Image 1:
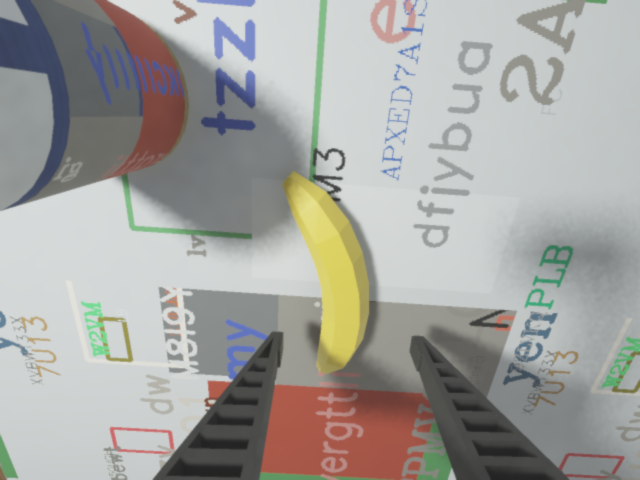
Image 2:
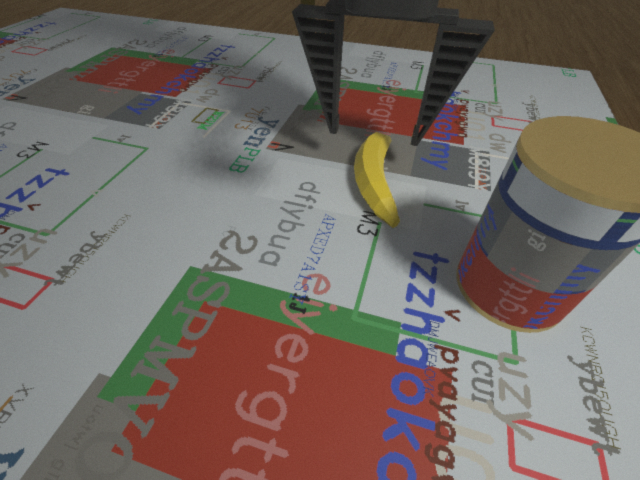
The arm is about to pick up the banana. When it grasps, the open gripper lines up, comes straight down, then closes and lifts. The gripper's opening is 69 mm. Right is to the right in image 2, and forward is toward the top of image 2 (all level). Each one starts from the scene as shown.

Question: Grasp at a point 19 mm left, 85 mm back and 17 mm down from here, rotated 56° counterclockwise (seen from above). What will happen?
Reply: A finger hits the banana on the way in.

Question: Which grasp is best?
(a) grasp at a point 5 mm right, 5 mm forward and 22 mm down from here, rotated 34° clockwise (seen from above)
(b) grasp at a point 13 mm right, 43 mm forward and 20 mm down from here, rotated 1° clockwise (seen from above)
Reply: (a)

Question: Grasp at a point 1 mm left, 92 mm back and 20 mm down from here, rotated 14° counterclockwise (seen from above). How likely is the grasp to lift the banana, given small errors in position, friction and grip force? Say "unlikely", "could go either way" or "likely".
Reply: unlikely
